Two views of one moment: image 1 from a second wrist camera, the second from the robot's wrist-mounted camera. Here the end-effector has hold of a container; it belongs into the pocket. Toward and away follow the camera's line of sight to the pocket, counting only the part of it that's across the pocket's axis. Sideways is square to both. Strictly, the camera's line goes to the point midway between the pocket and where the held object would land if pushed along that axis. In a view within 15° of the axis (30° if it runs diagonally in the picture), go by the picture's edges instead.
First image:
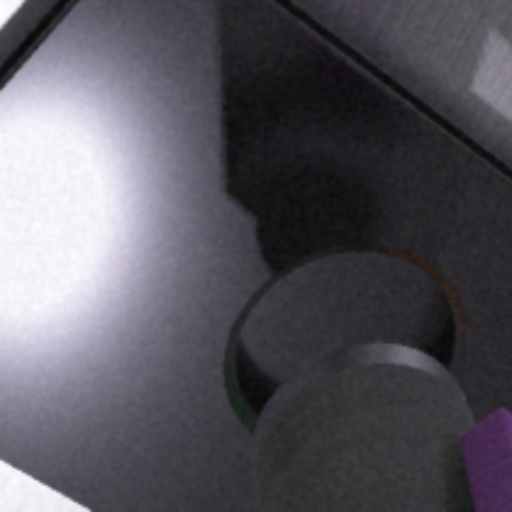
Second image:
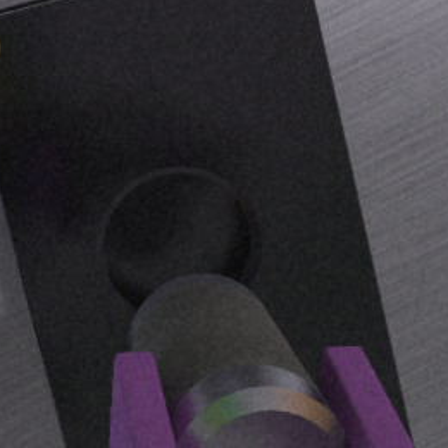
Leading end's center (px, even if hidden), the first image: [358, 427]
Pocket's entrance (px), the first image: [348, 355]
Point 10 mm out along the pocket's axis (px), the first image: [363, 410]
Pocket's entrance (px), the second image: [178, 248]
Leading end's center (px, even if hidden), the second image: [197, 337]
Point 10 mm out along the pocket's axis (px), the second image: [192, 272]
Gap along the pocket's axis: 20 mm
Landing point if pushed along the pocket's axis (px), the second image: [170, 282]
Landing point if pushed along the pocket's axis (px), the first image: [329, 315]
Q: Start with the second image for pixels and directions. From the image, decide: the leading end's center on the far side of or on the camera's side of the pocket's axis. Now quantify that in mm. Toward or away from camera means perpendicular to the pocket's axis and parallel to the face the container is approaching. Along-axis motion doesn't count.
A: Far side, 5 mm
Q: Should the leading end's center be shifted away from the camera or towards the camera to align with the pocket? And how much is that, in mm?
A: Towards, 5 mm
